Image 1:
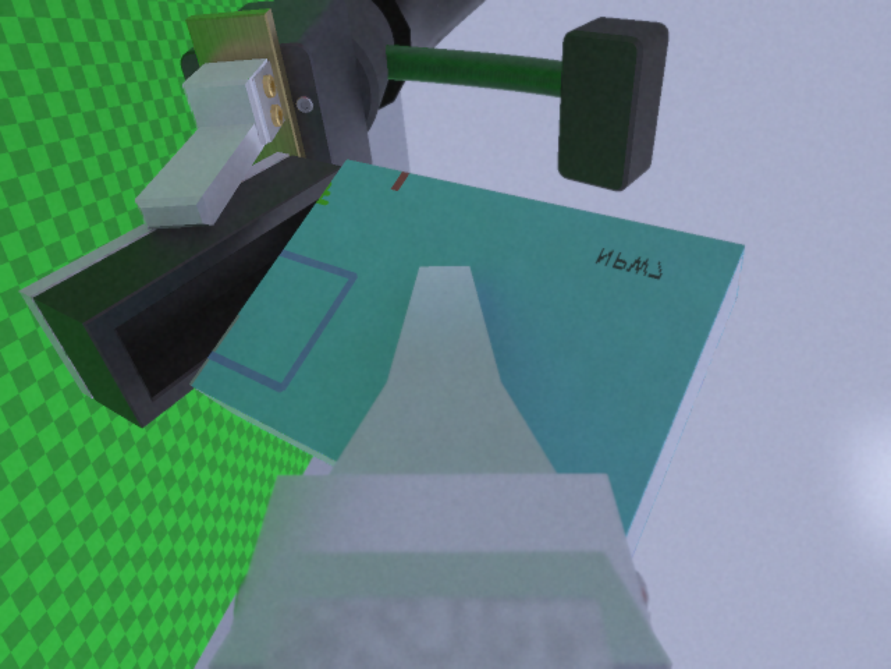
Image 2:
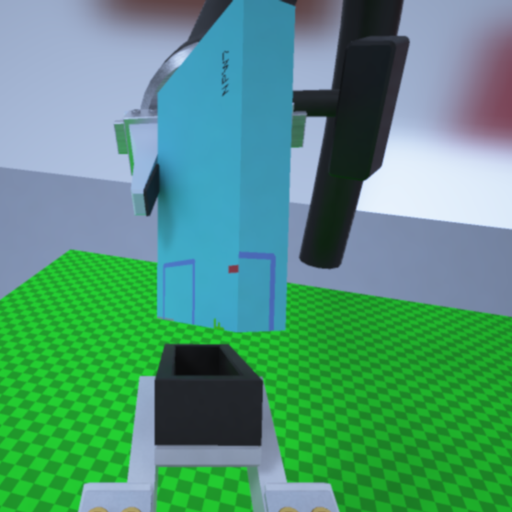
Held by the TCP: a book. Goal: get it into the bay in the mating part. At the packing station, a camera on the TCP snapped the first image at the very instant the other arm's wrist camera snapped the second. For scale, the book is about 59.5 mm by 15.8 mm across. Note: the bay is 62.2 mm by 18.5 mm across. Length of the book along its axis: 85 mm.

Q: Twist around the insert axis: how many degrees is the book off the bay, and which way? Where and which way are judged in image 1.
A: 24°, counterclockwise
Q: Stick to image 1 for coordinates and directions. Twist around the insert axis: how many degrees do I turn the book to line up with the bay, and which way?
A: 24°, clockwise
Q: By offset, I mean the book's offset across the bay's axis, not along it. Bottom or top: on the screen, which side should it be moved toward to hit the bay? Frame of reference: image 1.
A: bottom
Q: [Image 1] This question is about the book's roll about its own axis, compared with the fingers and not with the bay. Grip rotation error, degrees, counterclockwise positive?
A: +31°
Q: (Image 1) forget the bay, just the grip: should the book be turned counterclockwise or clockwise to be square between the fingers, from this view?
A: clockwise
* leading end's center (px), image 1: (292, 284)
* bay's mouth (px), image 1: (251, 285)
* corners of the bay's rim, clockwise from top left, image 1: (117, 330), (333, 191), (346, 254), (153, 398)
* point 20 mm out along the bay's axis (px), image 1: (315, 309)
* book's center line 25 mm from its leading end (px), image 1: (380, 316)
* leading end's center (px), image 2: (210, 323)
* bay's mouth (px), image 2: (201, 356)
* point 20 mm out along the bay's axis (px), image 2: (202, 299)
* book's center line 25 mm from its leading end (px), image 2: (211, 248)
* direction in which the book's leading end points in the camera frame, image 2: [-0.01, 1.00, 0.09]
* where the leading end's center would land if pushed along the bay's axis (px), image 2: (209, 357)
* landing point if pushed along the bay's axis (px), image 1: (255, 271)
